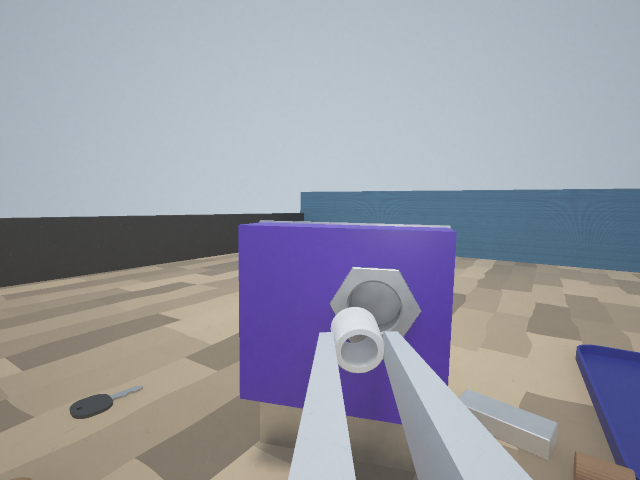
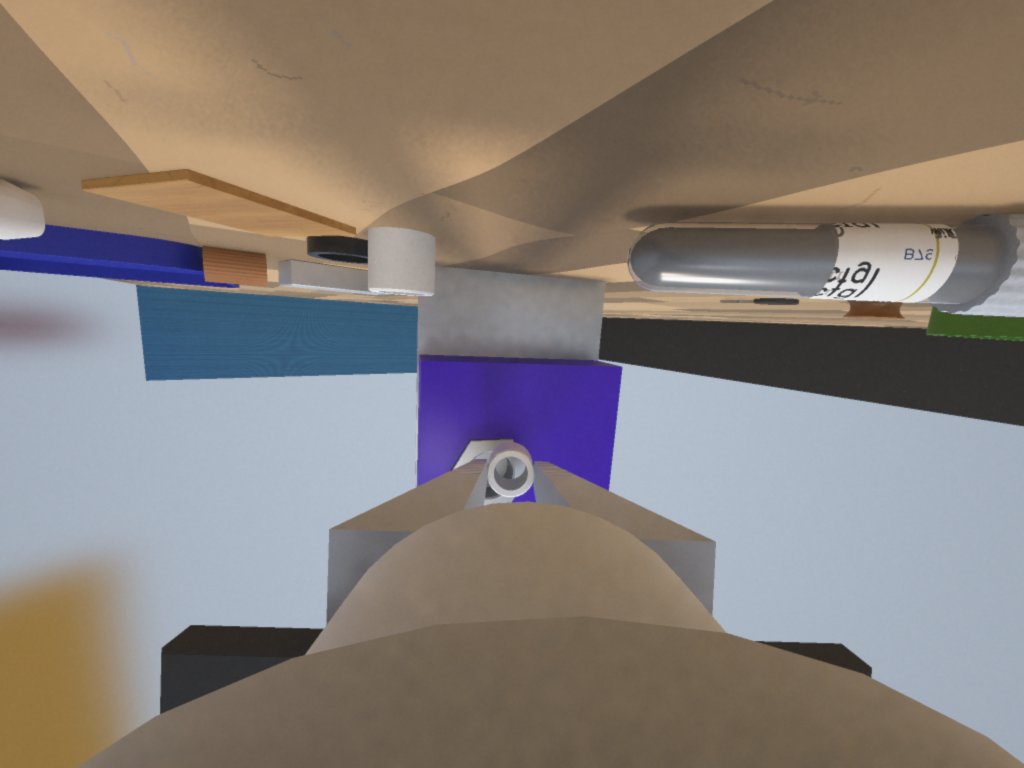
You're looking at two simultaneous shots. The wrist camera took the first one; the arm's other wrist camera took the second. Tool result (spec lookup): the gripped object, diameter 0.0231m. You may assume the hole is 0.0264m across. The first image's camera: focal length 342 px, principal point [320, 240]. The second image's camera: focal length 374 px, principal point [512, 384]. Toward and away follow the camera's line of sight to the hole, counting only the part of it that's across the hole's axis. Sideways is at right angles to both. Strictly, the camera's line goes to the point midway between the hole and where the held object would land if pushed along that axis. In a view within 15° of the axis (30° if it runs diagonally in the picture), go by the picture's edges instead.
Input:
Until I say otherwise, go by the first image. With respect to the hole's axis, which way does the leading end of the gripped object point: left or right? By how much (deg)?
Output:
left, 17°
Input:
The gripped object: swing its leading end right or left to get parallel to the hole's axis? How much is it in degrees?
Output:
right, 17°
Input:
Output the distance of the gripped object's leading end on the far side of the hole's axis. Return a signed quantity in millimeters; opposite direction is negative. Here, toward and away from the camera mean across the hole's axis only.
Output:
11.4
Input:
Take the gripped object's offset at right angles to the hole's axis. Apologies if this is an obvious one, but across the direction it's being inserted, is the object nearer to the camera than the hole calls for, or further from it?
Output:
further
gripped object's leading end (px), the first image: [353, 328]
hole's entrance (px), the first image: [373, 307]
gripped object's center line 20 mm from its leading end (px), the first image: [359, 351]
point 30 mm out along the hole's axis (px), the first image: [367, 328]
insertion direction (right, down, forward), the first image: [0.24, -0.09, 0.97]
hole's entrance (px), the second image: [490, 475]
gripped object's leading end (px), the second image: [510, 463]
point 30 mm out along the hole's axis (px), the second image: [503, 501]
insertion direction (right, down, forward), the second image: [-0.27, -0.18, 0.95]
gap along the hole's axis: 7.2 mm
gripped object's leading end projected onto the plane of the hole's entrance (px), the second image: [506, 458]
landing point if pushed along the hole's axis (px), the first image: [355, 323]
